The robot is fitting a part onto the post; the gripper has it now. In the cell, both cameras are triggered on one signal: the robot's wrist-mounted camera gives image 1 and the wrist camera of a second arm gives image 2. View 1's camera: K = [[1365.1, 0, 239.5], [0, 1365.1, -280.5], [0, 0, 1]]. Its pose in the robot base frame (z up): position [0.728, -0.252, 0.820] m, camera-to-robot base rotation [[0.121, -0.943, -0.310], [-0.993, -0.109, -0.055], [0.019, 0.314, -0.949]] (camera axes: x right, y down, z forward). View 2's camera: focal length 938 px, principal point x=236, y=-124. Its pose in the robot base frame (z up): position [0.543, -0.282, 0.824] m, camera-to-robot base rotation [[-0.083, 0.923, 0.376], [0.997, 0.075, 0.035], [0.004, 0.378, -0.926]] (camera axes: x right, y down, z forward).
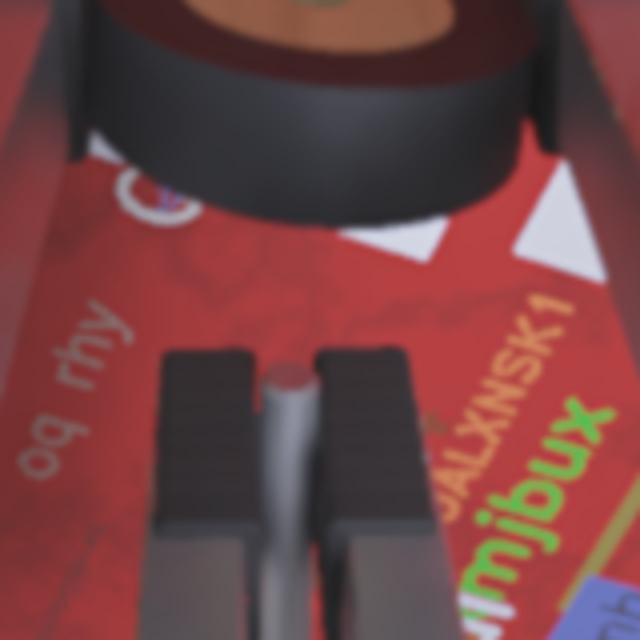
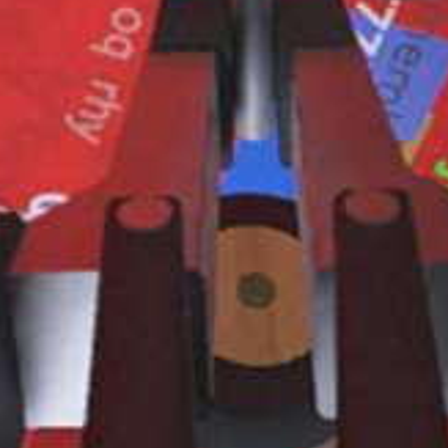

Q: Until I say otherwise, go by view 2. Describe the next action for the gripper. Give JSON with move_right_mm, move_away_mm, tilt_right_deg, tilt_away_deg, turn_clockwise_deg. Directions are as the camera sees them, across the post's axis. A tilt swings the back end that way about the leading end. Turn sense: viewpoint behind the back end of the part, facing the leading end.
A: {"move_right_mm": 0.3, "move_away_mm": 3.4, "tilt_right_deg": 5, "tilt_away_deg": -4, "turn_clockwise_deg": 0}
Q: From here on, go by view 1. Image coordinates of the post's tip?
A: x=289, y=376
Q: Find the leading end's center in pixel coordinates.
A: x=301, y=119
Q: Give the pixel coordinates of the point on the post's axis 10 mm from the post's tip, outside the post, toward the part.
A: x=291, y=286
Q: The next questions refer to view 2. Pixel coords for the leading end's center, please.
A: x=255, y=290
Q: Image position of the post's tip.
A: x=254, y=129
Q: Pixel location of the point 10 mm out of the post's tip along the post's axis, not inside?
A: x=255, y=180
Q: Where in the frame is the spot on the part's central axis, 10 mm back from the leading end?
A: x=251, y=329
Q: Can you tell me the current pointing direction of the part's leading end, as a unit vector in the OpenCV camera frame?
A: [0.06, -0.86, -0.51]
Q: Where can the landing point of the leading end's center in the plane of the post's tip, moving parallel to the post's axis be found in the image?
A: x=252, y=146
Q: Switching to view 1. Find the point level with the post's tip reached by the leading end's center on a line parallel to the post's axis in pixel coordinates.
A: x=294, y=401
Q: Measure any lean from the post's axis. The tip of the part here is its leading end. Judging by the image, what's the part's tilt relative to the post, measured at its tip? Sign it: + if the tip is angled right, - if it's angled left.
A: -4.7°
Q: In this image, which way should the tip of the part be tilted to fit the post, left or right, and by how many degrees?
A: Right, 4.7 degrees
